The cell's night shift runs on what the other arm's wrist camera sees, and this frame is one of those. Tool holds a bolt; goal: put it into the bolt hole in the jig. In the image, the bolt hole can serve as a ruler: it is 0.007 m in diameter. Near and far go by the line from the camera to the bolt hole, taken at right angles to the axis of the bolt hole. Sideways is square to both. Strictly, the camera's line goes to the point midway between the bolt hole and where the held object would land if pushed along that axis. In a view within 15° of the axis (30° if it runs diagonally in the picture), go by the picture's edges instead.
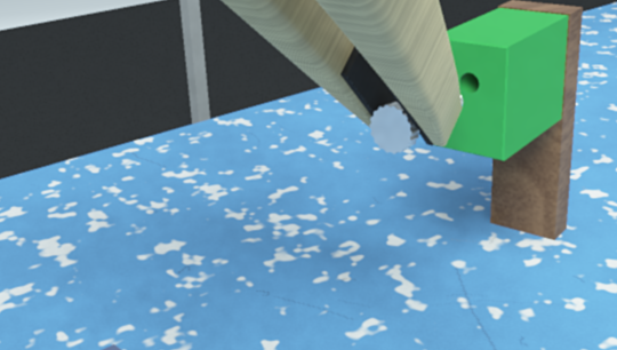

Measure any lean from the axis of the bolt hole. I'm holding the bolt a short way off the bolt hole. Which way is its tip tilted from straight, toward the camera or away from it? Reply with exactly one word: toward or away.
away

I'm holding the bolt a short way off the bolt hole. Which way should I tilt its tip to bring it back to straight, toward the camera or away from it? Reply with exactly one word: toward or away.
toward

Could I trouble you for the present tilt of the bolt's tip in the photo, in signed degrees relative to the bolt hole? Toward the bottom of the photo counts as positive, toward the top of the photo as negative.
+3°

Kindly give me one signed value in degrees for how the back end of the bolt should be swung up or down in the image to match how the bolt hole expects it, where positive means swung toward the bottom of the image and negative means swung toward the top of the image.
+3°

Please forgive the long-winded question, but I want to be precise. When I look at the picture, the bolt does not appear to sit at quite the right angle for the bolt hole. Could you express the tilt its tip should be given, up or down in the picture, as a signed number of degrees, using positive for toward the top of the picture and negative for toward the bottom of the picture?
+3°

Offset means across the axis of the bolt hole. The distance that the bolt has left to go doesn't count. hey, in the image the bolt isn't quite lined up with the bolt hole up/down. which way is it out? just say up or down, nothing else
down

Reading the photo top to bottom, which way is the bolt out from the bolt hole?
Toward the bottom

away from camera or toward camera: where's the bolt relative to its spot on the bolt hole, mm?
away from camera, 2 mm

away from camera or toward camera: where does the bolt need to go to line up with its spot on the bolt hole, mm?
toward camera, 2 mm

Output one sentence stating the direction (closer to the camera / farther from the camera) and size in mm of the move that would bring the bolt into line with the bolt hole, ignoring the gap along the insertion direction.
Move it 2 mm closer to the camera.
